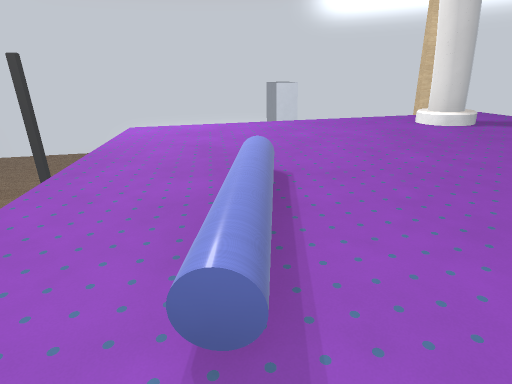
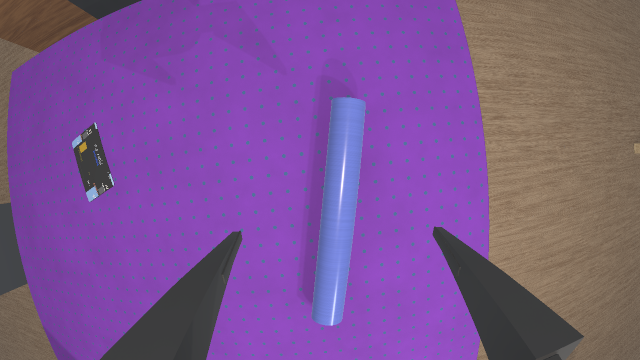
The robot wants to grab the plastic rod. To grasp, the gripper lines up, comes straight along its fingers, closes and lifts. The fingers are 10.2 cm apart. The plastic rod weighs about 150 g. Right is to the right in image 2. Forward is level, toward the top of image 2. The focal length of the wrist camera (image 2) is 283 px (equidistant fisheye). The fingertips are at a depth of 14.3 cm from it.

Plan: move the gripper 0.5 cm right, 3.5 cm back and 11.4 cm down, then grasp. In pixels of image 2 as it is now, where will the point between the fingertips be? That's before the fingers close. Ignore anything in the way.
(335, 241)

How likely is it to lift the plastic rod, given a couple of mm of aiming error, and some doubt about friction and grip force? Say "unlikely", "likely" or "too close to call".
likely

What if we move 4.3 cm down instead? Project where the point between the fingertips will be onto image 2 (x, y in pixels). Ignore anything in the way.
(334, 219)

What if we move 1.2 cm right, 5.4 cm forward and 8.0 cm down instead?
(347, 141)
